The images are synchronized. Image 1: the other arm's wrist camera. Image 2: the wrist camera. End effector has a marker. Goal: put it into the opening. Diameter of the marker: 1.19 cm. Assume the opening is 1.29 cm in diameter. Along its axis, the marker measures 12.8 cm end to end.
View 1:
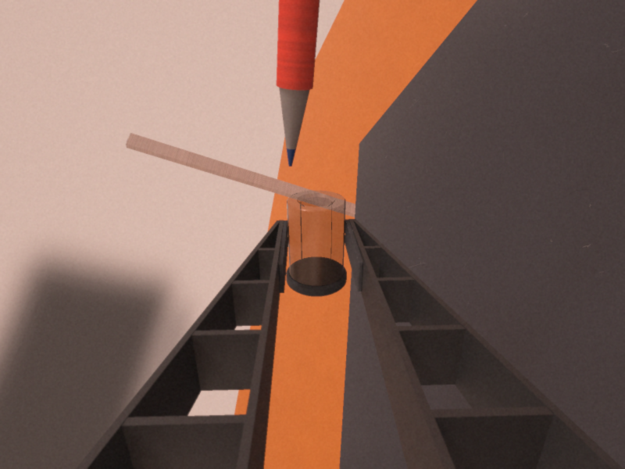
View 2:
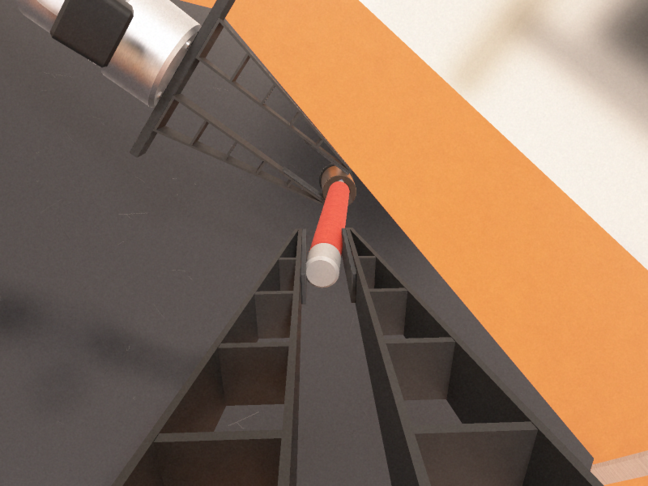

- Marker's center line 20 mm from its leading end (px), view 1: (293, 109)
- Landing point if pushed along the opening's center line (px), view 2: (339, 174)
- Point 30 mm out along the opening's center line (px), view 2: (343, 204)
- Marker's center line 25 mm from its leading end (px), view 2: (339, 190)
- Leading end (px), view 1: (290, 166)
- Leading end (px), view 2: (341, 180)

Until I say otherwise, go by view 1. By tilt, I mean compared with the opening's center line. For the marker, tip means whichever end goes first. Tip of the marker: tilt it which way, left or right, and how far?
5.0° to the right

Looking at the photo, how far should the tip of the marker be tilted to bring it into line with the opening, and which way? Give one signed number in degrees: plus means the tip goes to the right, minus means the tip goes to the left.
5.0°
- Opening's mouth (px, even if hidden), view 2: (339, 192)
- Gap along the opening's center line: 15.8 mm
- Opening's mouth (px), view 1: (316, 199)

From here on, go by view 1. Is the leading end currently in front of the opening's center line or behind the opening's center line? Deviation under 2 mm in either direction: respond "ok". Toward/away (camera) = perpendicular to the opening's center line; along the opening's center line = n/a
In front

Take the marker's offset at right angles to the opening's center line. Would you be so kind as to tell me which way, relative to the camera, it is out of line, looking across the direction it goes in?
Toward the camera
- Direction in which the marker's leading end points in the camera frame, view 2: [0.10, -0.38, 0.92]

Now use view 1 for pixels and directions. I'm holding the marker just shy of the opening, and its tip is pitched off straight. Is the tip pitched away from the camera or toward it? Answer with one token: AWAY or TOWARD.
AWAY
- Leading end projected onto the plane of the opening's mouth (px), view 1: (291, 206)
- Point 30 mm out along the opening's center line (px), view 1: (315, 122)
